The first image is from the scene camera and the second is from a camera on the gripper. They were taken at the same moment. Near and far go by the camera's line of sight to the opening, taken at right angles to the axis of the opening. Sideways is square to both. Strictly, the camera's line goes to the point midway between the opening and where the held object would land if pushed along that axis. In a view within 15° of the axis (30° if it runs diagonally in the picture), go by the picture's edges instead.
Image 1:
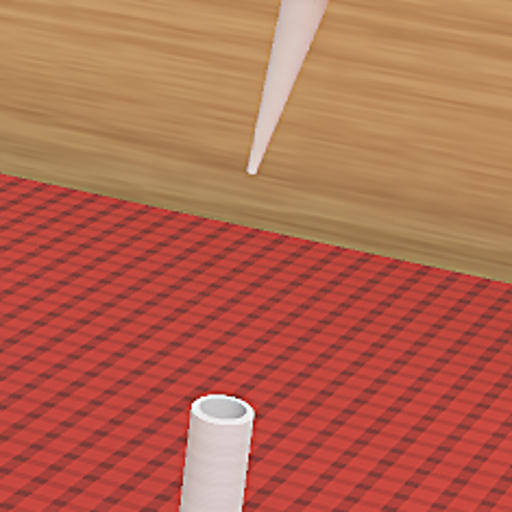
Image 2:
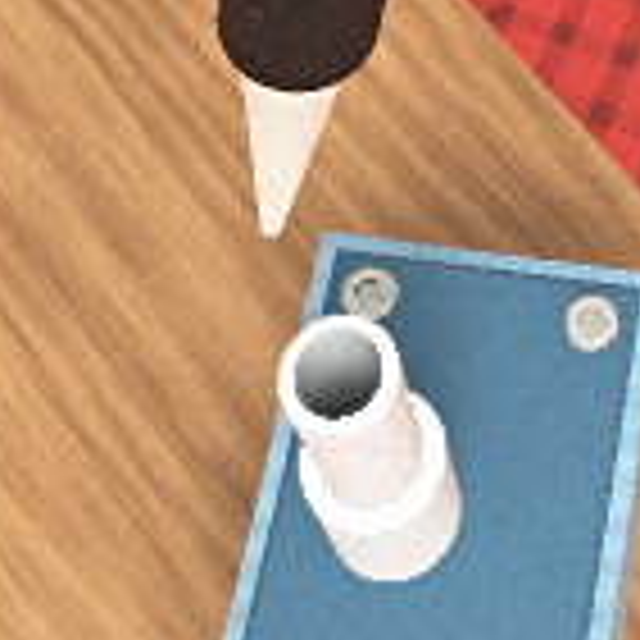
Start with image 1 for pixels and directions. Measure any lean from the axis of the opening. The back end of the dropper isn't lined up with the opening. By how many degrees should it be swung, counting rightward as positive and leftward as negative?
-9.9°
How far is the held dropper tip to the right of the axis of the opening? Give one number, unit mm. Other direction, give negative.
0
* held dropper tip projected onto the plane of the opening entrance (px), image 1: (222, 410)
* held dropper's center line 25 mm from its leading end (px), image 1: (295, 28)
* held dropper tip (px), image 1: (251, 172)
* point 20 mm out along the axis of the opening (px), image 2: (312, 309)
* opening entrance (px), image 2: (338, 373)
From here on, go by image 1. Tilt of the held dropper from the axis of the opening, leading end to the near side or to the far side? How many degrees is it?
near side, 4.8°
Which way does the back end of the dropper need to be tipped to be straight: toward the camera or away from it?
The back end needs to be tipped toward the camera.
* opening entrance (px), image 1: (222, 408)
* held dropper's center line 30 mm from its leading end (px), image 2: (296, 41)
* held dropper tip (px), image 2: (271, 226)
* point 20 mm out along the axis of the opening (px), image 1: (235, 303)
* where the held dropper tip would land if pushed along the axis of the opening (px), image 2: (336, 382)
